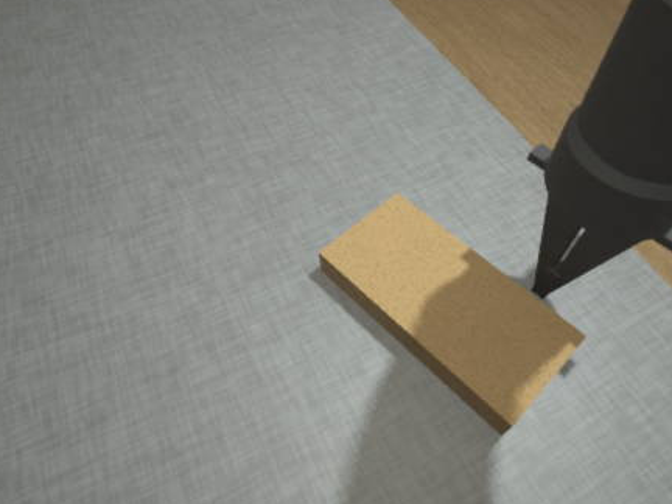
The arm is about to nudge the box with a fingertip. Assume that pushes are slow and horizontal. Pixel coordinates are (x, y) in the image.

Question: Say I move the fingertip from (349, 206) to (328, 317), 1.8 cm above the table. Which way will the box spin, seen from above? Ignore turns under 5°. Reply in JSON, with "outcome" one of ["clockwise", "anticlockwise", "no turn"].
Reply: {"outcome": "anticlockwise"}
